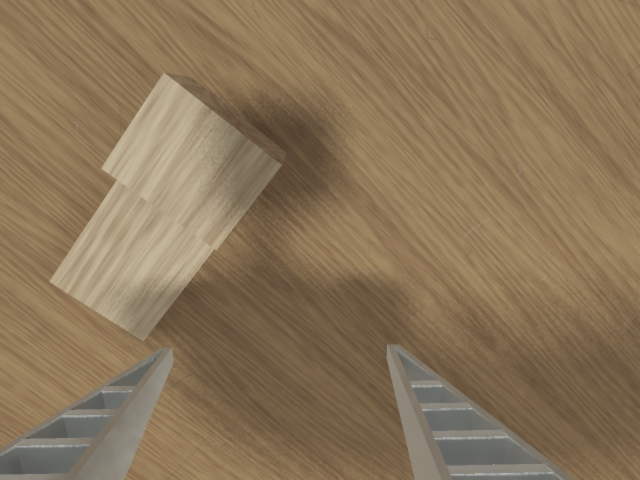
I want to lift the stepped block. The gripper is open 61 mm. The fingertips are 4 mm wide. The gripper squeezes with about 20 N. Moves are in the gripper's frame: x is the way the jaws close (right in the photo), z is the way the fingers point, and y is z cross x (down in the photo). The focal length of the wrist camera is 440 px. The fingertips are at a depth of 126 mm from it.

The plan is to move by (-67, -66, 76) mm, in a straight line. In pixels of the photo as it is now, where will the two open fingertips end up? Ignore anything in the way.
(42, 108) and (195, 107)

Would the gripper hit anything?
Yes
